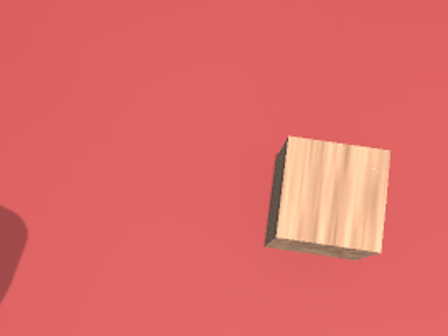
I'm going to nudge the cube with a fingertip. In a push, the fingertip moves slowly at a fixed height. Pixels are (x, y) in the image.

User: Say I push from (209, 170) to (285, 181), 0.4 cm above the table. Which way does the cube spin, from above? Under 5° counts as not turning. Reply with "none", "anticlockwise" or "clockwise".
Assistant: clockwise
